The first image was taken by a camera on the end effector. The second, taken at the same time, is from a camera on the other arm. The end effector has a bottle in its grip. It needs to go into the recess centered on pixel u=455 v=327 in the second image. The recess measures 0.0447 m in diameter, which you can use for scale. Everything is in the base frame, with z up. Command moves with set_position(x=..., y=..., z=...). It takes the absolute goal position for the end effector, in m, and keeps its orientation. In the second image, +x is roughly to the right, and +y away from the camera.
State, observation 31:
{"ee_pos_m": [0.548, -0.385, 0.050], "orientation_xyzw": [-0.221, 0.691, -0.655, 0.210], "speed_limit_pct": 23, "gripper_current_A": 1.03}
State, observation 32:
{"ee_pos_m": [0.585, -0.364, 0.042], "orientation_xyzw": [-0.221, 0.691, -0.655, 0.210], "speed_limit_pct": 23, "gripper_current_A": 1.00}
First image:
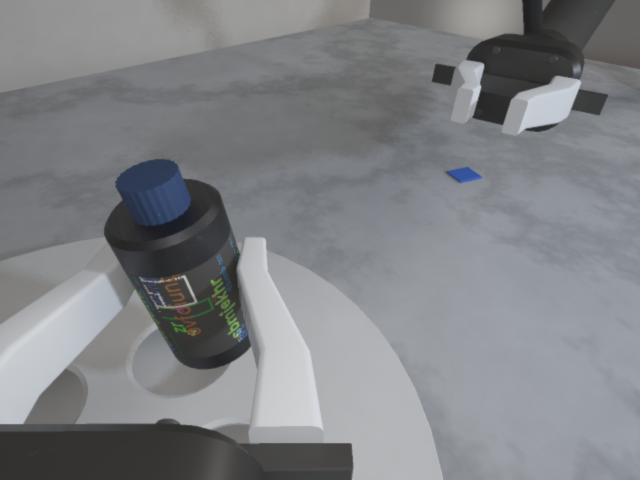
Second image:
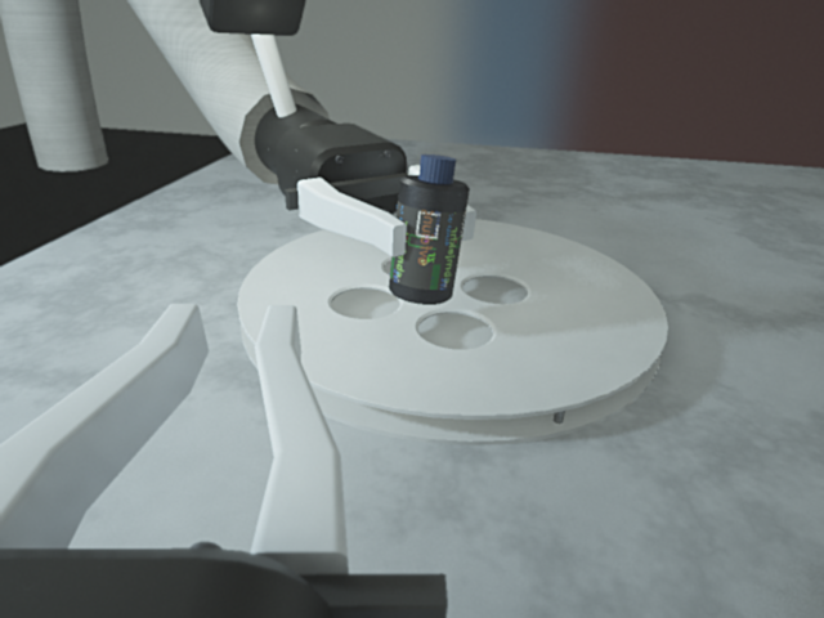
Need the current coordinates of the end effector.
[0.585, -0.364, 0.042]

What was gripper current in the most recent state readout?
1.00 A
